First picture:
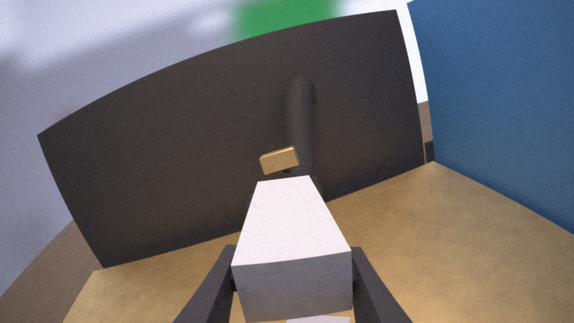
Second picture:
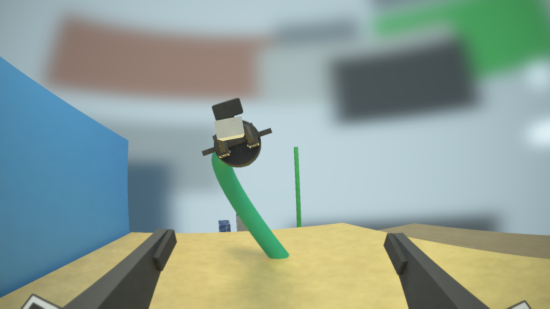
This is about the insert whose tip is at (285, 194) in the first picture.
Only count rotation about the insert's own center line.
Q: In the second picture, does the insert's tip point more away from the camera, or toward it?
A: toward
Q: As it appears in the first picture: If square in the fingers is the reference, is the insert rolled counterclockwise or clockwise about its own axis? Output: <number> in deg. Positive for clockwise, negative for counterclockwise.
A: -8
